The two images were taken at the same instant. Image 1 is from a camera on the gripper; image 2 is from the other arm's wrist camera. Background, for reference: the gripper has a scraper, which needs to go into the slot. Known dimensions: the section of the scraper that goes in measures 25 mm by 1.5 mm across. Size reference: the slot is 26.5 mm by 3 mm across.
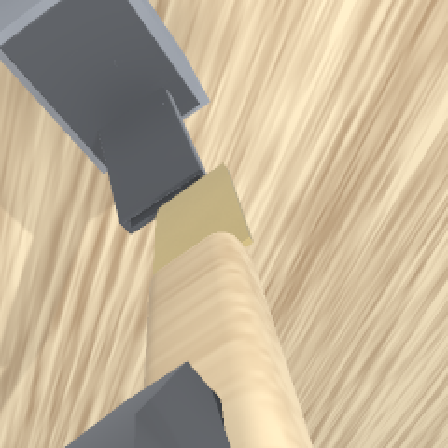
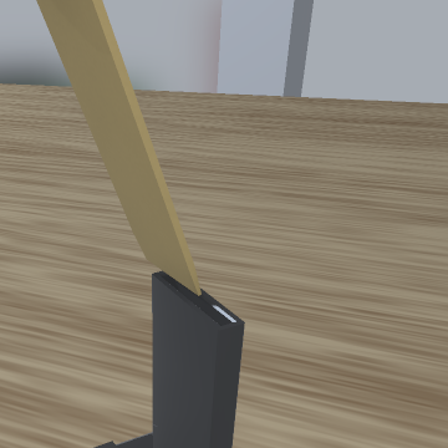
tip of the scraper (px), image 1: (191, 186)
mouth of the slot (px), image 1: (164, 202)
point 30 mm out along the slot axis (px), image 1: (185, 266)
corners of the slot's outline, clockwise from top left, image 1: (126, 222), (198, 176), (203, 182), (131, 228)
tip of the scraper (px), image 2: (172, 275)
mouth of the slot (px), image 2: (194, 296)
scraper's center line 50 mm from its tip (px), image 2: (88, 58)
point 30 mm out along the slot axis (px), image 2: (200, 158)
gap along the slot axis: 1.0 mm
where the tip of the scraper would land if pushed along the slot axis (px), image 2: (172, 279)
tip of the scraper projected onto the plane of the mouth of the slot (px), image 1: (190, 184)

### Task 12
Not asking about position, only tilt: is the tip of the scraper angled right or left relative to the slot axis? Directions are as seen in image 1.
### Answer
right

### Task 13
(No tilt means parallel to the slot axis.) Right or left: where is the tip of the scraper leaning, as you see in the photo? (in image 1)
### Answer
right

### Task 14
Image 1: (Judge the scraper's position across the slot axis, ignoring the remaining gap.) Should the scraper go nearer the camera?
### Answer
No

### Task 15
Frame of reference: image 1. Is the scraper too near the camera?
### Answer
Yes

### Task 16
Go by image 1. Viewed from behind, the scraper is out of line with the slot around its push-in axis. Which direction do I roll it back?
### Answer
Clockwise

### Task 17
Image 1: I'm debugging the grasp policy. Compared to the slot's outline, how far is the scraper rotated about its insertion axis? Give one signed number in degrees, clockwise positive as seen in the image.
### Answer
-2°

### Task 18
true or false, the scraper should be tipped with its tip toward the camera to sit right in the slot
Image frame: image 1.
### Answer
true

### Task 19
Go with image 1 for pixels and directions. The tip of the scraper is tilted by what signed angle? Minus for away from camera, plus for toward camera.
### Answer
-20°
